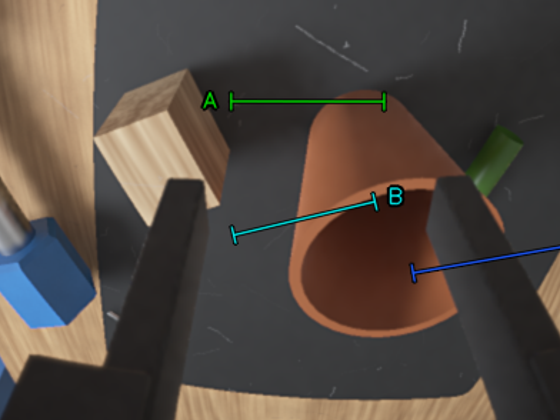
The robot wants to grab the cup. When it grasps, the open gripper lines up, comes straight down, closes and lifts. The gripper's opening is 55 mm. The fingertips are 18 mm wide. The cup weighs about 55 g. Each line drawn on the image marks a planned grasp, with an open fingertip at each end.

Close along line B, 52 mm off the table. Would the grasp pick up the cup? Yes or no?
Yes
